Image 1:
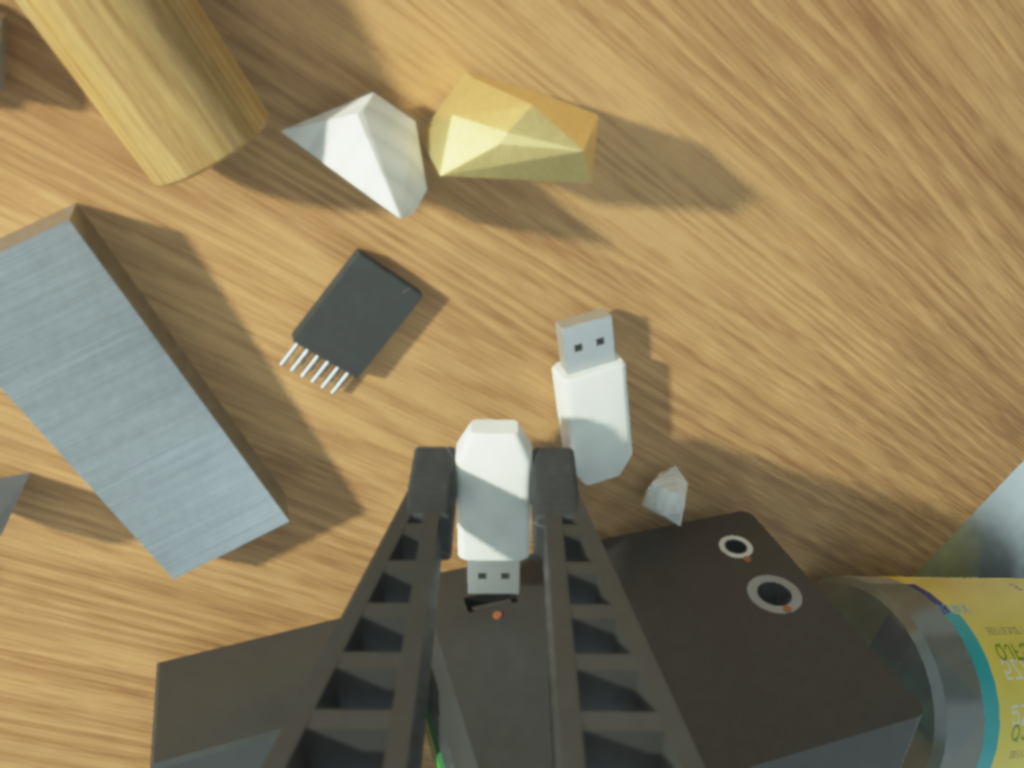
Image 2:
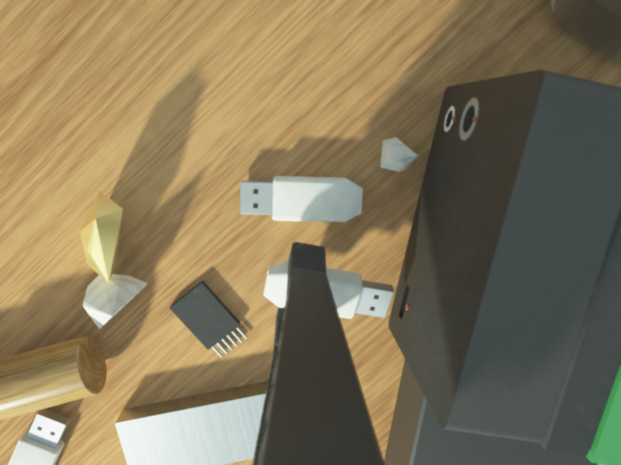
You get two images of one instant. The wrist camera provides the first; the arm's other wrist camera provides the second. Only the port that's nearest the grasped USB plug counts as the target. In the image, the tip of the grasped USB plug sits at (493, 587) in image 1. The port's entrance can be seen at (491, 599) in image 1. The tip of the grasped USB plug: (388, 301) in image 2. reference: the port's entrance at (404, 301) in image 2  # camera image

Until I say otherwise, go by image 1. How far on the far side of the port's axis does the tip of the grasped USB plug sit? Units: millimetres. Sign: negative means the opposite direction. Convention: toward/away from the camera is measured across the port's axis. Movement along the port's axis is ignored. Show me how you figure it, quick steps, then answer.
Image 1: tip at (493, 587), port at (491, 599)
Image 2: tip at (388, 301), port at (404, 301)
Let g be the gap along the axis, d the offset away from image 1's camera, and s the offset to the right in image 1
s ≈ 0.7 mm
In image 1 it looks 2.8 mm out along the axis: 0.71 g + 0.7 d = 2.8
In image 2 it looks 5.3 mm out along the axis: 0.95 g + 0.25 d - 0.17 s = 5.3
Solving: g = 6.3 mm, d = -2.4 mm
So: -2.4
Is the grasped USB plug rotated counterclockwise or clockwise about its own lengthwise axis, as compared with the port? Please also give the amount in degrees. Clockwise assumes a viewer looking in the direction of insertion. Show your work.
Across its tip, its midline runs from (468, 587) to (519, 587)
Matched to the port, that would run from (469, 592) to (518, 582)
So it's rolled about 17° clockwise
So: clockwise, 17 degrees
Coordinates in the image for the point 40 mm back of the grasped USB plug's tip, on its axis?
(494, 445)
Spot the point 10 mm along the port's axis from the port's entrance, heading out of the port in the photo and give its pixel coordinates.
(491, 568)
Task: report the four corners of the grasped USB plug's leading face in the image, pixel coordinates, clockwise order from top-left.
(468, 580), (519, 580), (519, 594), (467, 594)
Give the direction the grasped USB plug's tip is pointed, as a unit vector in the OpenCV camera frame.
[-0.01, 0.87, 0.50]
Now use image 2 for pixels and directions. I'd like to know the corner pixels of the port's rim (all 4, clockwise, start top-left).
(406, 283), (409, 288), (401, 320), (398, 315)
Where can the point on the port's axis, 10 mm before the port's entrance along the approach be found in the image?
(377, 297)
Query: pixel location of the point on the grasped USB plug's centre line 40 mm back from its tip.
(279, 283)
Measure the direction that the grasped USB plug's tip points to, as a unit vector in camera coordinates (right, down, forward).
[0.98, 0.17, 0.10]
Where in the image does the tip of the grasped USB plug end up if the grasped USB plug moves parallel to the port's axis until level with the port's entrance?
(405, 304)
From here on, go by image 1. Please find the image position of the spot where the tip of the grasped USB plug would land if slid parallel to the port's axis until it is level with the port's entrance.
(493, 607)
